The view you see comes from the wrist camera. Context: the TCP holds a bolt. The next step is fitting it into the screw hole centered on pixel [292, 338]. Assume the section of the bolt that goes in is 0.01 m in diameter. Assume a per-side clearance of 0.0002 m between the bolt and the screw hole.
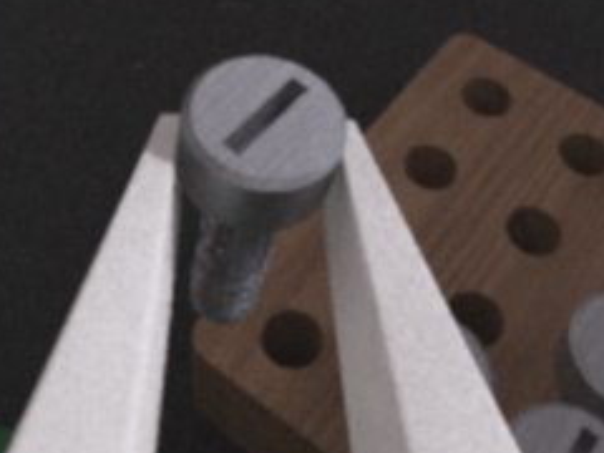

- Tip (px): (222, 294)
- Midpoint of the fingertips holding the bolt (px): (254, 171)
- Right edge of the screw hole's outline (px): (323, 342)
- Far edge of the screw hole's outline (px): (294, 309)
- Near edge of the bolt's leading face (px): (218, 325)
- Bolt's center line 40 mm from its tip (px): (261, 136)
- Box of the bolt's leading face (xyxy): [189, 265, 254, 325]
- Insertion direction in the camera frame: [-0.08, 0.64, 0.76]
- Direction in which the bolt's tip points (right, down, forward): [-0.17, 0.63, 0.76]
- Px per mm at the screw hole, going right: 6.1
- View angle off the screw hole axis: 25 degrees
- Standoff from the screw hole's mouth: 18.0 mm
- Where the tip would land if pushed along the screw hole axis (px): (220, 346)
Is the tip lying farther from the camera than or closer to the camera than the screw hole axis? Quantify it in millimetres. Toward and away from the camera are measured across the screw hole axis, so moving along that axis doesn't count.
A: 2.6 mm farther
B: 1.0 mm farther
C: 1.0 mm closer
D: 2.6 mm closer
D
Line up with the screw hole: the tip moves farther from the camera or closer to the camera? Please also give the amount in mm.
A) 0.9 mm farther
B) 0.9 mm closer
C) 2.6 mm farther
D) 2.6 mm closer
C
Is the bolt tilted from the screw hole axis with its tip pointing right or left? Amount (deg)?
Left, 5 degrees
